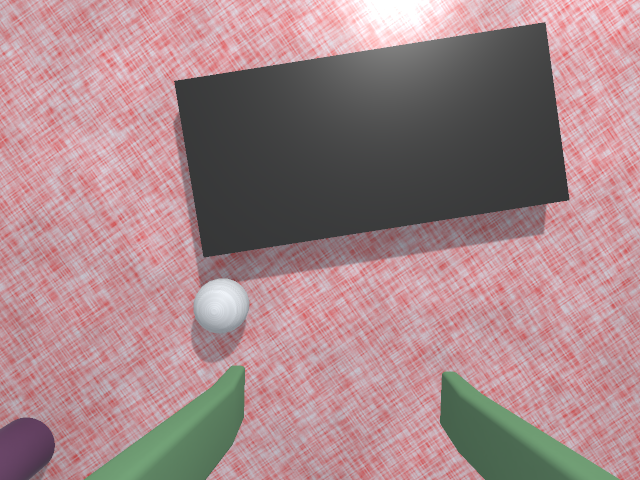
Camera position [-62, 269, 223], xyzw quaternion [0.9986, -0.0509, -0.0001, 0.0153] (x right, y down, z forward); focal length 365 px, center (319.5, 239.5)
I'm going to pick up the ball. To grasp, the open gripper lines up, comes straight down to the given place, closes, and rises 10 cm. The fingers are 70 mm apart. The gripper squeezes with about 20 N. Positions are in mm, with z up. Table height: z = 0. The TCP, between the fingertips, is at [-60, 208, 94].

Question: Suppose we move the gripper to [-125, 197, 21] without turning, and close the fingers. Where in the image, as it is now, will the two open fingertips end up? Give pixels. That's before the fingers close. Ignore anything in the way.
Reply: [158, 366] and [283, 370]

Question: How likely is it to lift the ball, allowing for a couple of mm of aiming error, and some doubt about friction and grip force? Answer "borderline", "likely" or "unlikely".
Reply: unlikely

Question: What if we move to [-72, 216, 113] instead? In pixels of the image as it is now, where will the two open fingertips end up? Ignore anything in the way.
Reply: [189, 400] and [419, 406]

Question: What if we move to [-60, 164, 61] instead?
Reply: [270, 456] and [425, 461]
